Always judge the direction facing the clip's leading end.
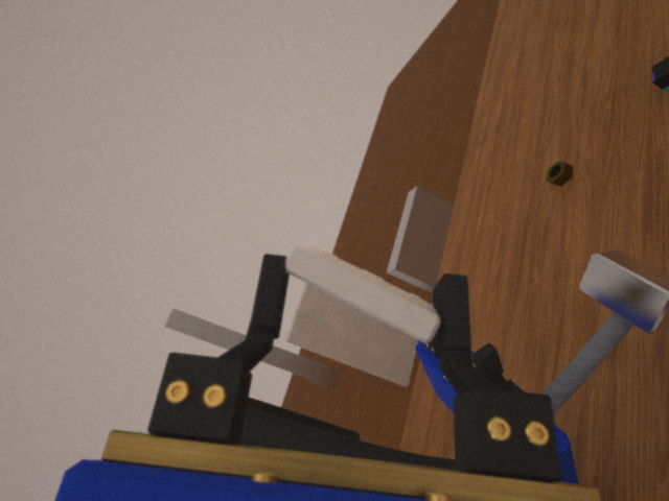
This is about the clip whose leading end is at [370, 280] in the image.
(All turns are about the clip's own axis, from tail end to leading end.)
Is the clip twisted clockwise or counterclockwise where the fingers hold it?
Counterclockwise
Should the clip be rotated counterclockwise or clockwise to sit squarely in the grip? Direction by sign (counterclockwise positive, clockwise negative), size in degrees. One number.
-19
